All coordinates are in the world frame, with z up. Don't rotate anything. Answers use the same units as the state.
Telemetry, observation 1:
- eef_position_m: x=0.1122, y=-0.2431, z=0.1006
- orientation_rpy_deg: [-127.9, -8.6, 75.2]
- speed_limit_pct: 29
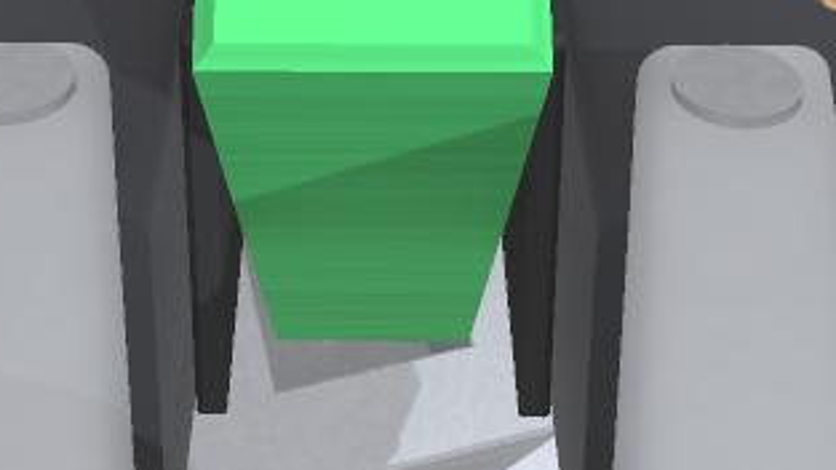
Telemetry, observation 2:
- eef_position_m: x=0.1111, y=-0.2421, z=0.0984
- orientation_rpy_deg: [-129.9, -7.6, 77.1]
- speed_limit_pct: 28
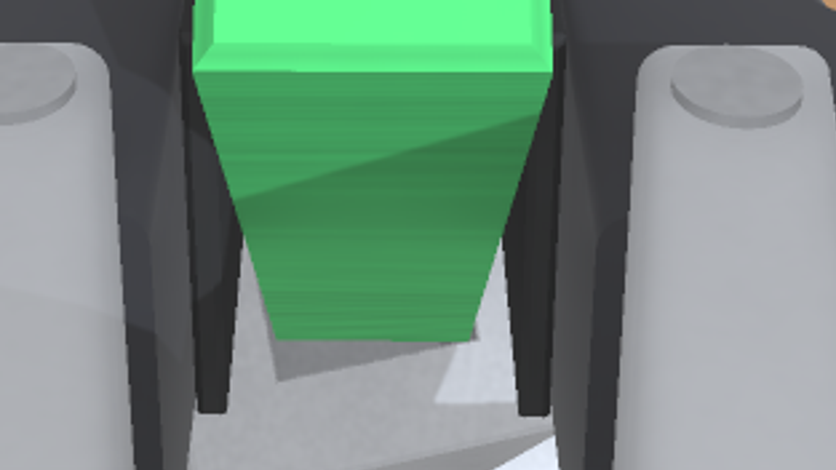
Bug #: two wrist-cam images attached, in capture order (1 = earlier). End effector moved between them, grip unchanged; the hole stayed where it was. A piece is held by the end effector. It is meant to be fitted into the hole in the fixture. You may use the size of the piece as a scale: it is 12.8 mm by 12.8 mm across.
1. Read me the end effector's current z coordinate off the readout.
0.0984 m

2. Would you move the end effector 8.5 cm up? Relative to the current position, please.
x=0.0000, y=0.0000, z=0.0850
